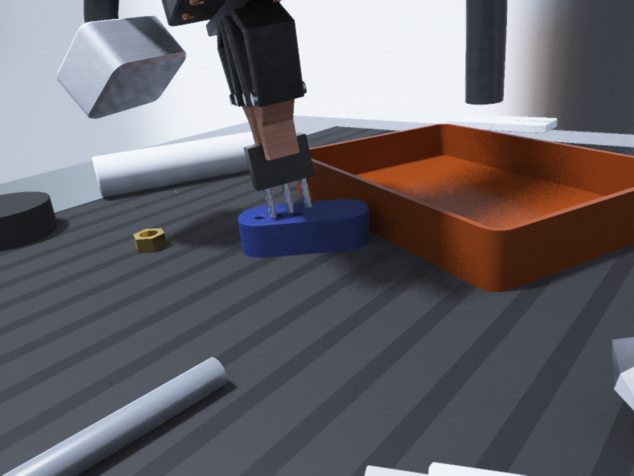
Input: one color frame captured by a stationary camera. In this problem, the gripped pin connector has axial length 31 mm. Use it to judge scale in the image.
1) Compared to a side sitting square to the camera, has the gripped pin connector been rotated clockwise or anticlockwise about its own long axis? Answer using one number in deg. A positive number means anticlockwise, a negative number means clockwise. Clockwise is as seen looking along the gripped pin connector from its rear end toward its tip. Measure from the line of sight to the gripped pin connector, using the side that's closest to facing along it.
12
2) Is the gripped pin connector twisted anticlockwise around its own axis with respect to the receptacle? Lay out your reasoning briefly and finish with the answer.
Across its tip, its midline runs from [270, 218] to [311, 205]
Matched to the receptacle, that would run from [269, 216] to [312, 207]
So it's rolled about 17° anticlockwise
Answer: Yes
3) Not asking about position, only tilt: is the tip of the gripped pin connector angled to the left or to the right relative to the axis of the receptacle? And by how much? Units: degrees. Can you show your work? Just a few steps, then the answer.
Tip at [291, 212]
20 mm back along its center line: [280, 166]
If it were straight, that would be at [286, 166]
The difference has a component of 5.9 px to the left
At about 2.41 px/mm, that's 5.9 / 2.41 = 2.4 mm
Its rear end leans asin(2.4 / 20) = 7° that way, so its tip points to the right
Answer: Right, 7 deg
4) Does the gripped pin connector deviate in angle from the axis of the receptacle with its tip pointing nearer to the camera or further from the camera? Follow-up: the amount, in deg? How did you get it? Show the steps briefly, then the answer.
If it were straight, the gripped pin connector would be seen about 71° from end-on
It's seen about 75° from end-on
Its rear end leans 75 - 71 = 4° further from the camera, so its tip points nearer to the camera
Answer: Nearer, 4 deg
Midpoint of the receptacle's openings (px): [278, 215]
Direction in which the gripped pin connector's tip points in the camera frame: [0.21, 0.93, 0.31]
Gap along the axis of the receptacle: 1.2 mm
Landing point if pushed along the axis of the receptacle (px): [291, 214]
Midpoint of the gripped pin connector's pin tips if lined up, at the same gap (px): [278, 213]
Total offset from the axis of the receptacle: 5.6 mm
